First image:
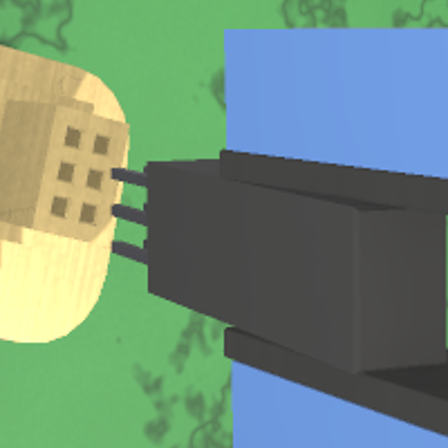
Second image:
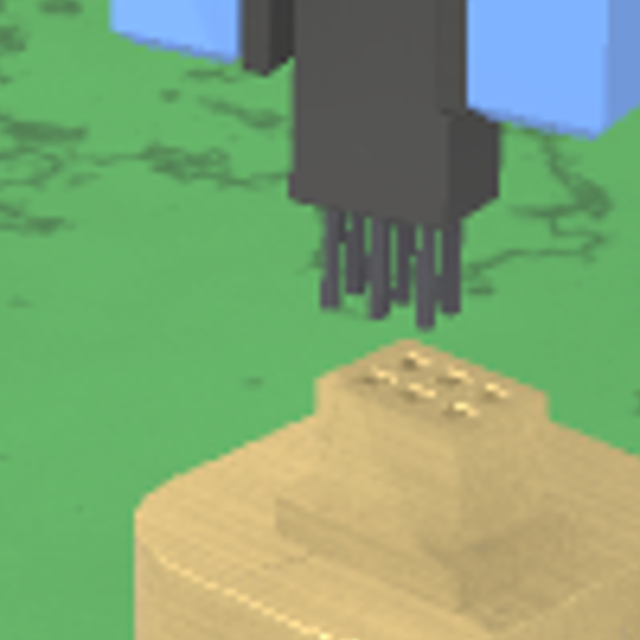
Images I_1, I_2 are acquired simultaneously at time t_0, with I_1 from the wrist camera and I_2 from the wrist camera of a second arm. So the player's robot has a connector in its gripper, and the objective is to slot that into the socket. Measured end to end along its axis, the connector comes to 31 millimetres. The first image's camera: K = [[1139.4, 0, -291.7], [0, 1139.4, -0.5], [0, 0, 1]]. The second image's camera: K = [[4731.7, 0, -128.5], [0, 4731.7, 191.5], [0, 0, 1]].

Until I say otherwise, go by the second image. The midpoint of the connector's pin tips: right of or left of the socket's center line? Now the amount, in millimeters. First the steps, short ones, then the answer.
Tip at (390, 310), socket at (432, 386)
Gap along the axis ≈ 5.6 mm
Pushed straight in, it lands at (388, 385)
Its miss has a component of 43.7 px left
Scale that way ≈ 14.97 px/mm
Offset = 43.7 / 14.97 = 2.9 mm
Answer: Left, 2.9 mm

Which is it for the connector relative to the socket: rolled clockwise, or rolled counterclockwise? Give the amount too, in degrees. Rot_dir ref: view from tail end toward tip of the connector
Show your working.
Across its tip, its midline runs from (336, 299) to (444, 321)
Matched to the socket, that would run from (345, 295) to (435, 326)
So it's rolled about 15° counterclockwise
Answer: Counterclockwise, 15°

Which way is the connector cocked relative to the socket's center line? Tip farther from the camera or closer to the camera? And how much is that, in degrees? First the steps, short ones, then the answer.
If it were straight, the connector would be seen about 65° from end-on
It's seen about 70° from end-on
Its tail end leans 70 - 65 = 5° farther from the camera, so its tip points closer to the camera
Answer: Closer, 5°

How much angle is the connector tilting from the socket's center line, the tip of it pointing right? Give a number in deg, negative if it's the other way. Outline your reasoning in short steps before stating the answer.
Tip at (390, 310)
20 mm back along its center line: (400, 23)
If it were straight, that would be at (395, 32)
The difference has a component of 4.8 px right
At about 15.41 px/mm, that's 4.8 / 15.41 = 0.3 mm
Its tail end leans asin(0.3 / 20) = 1° that way, so its tip points left
Answer: -1
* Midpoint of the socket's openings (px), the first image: (81, 175)
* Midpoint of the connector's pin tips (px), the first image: (132, 208)
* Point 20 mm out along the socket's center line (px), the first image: (234, 204)
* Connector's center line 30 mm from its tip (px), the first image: (392, 284)
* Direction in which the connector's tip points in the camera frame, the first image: [-0.25, 0.00, 0.97]
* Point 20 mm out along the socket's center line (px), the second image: (438, 111)
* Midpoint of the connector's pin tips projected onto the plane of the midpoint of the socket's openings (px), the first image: (94, 200)
